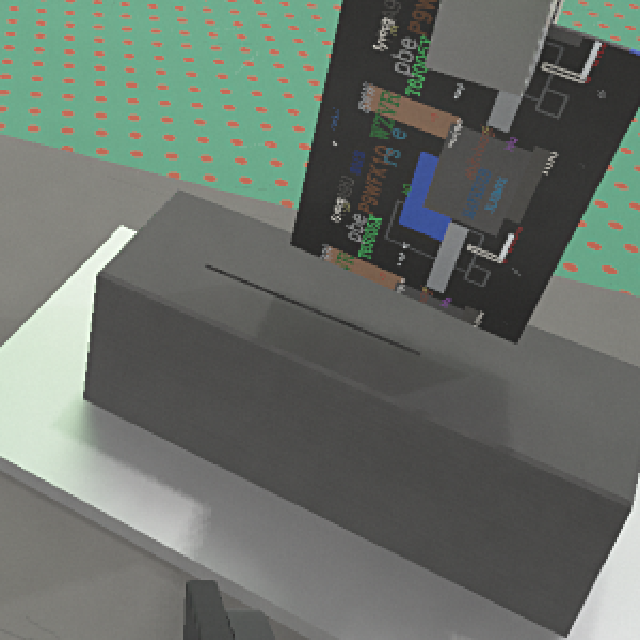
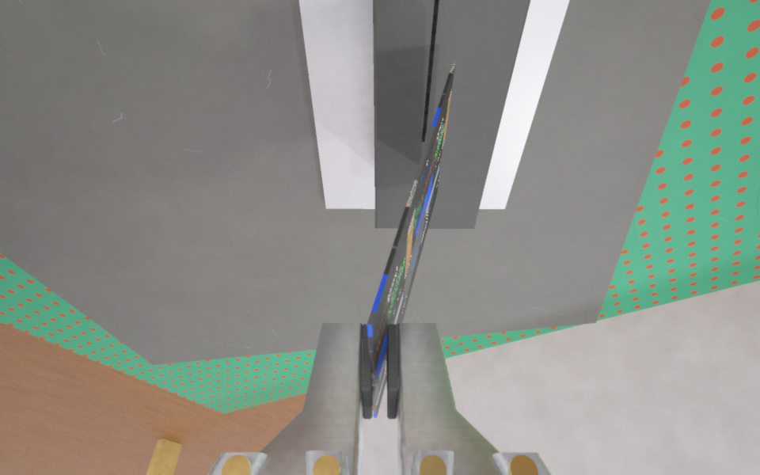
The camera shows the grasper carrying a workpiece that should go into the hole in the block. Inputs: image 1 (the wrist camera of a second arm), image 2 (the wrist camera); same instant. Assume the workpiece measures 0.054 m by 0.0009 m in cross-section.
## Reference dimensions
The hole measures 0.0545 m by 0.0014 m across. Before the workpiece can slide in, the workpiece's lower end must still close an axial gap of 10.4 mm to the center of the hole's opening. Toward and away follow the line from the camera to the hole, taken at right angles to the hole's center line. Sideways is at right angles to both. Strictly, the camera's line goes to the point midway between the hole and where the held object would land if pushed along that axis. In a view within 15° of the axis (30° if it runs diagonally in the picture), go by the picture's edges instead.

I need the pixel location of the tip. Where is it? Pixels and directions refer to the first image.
(399, 291)

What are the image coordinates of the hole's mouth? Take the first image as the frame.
(308, 308)

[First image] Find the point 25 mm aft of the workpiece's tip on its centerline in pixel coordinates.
(422, 224)

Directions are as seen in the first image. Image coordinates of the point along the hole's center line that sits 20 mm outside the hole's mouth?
(324, 241)

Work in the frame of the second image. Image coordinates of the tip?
(443, 137)

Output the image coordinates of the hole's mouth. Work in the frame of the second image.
(430, 71)

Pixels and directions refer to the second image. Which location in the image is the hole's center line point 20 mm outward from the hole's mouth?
(435, 104)

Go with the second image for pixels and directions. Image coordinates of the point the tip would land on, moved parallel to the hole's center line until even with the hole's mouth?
(440, 120)

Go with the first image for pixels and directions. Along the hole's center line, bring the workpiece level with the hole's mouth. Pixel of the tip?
(389, 325)

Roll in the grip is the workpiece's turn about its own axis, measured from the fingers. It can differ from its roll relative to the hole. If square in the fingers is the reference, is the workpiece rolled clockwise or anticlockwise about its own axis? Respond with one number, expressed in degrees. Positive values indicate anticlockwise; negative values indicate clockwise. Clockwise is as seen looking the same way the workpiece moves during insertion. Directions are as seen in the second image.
+0.5

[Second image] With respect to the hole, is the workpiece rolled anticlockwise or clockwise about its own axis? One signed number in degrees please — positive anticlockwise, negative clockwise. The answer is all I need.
+0.1

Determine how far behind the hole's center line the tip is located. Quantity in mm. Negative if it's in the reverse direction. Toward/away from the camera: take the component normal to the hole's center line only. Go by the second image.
+19.0
